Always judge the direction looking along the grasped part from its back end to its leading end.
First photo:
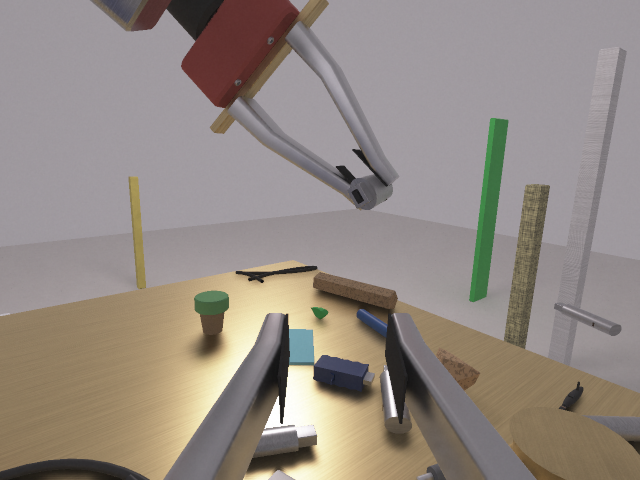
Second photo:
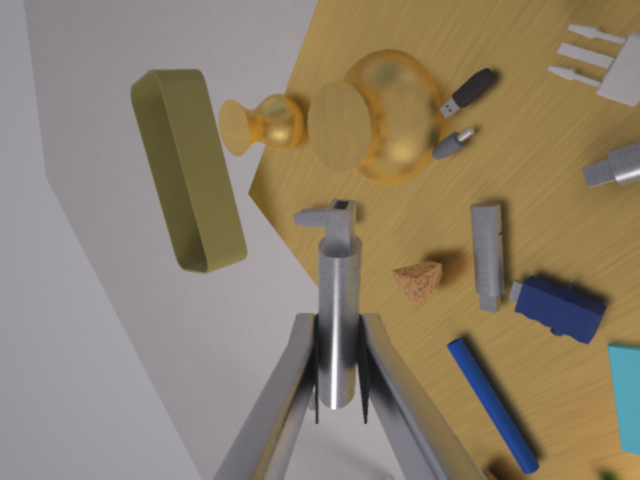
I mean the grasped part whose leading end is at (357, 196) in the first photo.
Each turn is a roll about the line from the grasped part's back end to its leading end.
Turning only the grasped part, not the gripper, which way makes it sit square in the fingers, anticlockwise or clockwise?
clockwise

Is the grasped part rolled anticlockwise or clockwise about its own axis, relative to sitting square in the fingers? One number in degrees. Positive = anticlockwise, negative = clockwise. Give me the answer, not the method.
13
